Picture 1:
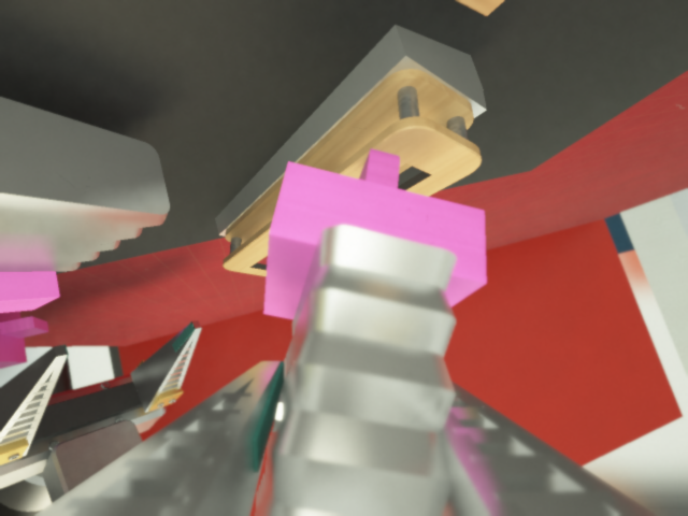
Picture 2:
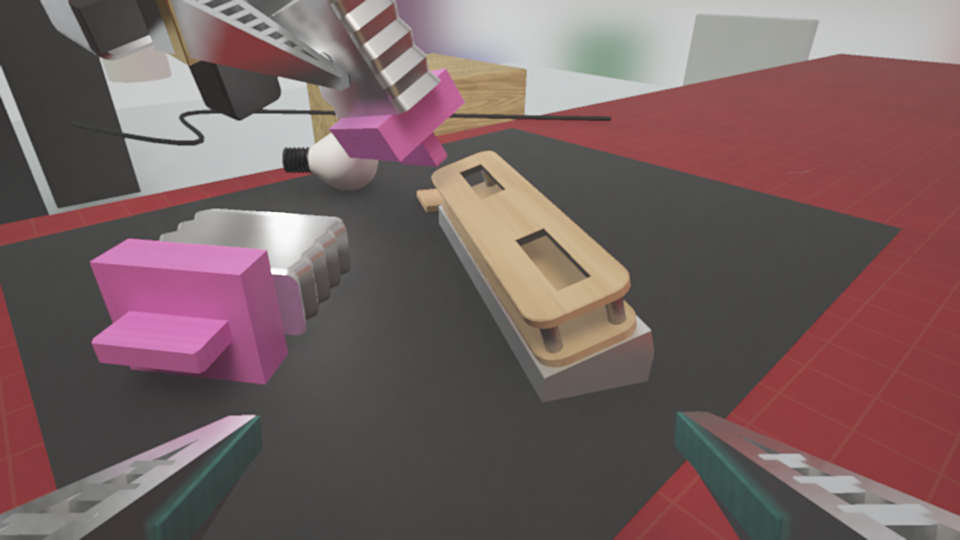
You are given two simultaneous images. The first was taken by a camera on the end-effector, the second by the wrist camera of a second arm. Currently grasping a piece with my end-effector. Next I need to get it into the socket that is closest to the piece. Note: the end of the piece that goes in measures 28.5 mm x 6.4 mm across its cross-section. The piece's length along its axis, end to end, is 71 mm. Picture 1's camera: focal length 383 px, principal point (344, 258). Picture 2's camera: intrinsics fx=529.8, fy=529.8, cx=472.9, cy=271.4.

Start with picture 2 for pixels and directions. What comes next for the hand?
Tilt the piece's back end 11.9° right, pivoting on its leading end. Roll it 25.0° clockwise, as seen from its back end. Move the piece 19.4 mm right and 12.1 mm towards the camera. Then push it straight in.
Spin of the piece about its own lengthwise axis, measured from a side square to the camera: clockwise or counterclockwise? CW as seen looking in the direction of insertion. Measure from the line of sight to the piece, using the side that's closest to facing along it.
Counterclockwise
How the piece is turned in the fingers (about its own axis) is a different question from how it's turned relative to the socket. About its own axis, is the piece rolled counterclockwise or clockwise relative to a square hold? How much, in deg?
Clockwise, 11.5°
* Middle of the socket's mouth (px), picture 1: (379, 194)
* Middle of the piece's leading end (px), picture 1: (367, 190)
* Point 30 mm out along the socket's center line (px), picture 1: (386, 290)
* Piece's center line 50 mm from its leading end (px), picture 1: (335, 415)
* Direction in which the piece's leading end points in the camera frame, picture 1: [0.14, -0.88, 0.45]
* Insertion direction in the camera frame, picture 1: [-0.03, -0.94, 0.34]
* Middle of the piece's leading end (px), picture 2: (423, 160)
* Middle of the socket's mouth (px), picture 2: (481, 180)
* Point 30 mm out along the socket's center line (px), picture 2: (458, 108)
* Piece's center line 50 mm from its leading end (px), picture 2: (350, 47)
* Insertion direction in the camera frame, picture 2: [0.29, 0.79, 0.54]
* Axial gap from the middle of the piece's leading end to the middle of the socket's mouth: 11.2 mm
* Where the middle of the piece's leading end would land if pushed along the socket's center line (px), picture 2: (432, 185)
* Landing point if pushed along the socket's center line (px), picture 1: (365, 149)
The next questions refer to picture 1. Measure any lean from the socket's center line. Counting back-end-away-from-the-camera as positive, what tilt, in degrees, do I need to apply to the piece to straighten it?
8.0 degrees
